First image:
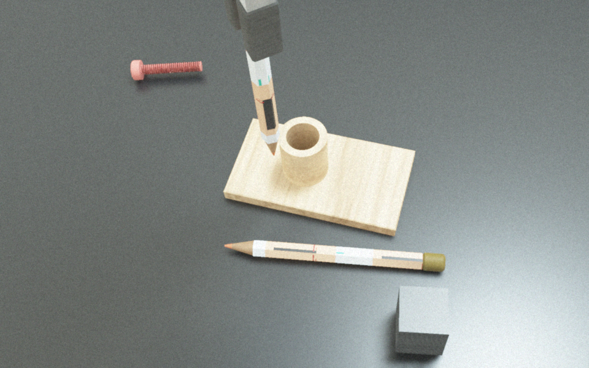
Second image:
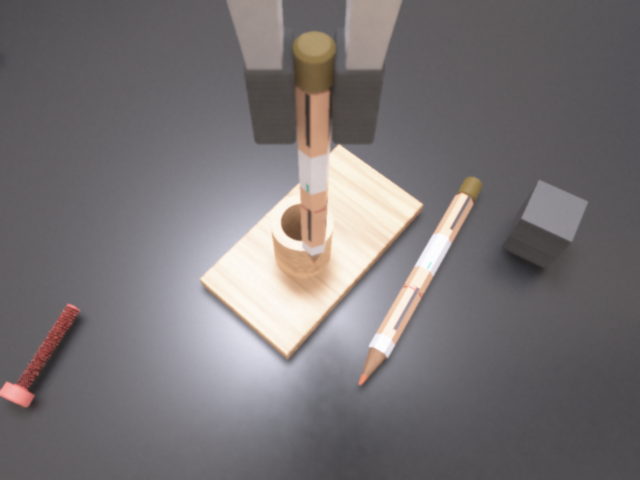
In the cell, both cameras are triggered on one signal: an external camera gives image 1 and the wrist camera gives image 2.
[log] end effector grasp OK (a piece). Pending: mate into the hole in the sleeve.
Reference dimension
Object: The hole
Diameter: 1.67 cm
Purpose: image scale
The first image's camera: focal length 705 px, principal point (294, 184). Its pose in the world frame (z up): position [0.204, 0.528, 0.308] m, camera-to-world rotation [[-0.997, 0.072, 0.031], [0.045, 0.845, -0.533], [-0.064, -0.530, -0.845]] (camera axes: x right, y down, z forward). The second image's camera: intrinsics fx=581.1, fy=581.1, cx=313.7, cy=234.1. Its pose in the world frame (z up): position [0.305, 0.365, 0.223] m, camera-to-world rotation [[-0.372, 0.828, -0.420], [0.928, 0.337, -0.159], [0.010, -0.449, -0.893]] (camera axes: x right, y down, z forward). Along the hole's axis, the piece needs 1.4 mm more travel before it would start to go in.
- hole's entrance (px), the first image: (302, 136)
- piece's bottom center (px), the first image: (273, 155)
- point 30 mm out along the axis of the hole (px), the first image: (299, 97)
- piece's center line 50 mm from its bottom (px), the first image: (262, 87)
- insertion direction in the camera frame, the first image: [0.06, 0.53, 0.85]
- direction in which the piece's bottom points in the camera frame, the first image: [0.07, 0.54, 0.84]
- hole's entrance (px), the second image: (302, 221)
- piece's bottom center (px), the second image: (314, 262)
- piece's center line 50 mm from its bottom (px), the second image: (314, 192)
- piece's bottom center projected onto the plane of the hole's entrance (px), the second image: (314, 263)
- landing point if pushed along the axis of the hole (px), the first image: (274, 156)

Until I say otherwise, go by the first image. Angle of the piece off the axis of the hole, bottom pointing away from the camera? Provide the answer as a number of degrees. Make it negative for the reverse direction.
-0.6

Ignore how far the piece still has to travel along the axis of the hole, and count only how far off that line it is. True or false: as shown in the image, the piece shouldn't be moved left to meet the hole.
True

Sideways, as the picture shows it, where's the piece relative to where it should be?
Too far left

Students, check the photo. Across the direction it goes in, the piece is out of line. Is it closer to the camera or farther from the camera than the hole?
Closer

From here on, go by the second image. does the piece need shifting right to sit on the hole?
no

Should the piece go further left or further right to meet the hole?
left
